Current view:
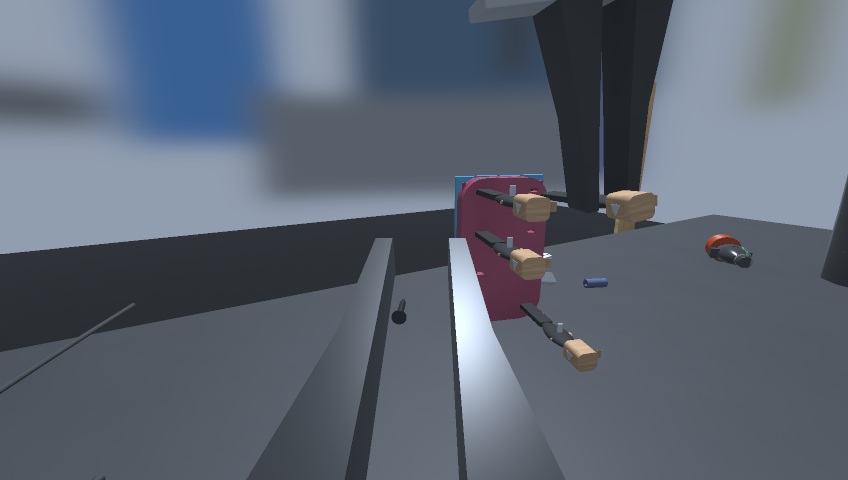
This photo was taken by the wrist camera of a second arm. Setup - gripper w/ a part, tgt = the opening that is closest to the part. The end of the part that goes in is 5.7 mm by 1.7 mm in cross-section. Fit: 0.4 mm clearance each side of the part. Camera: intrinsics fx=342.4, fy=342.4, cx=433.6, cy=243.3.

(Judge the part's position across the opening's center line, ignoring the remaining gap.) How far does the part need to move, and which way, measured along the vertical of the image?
1.4 mm toward the top

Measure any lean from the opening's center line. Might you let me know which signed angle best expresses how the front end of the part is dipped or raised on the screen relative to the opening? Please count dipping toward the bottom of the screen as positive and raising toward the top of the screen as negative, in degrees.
+3°

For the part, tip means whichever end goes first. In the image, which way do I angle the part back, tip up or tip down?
Tip up

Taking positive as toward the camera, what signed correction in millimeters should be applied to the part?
-3.0 mm

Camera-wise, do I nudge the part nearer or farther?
farther

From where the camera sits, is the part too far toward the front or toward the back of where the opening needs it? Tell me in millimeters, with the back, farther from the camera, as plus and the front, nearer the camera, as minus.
-3.0 mm
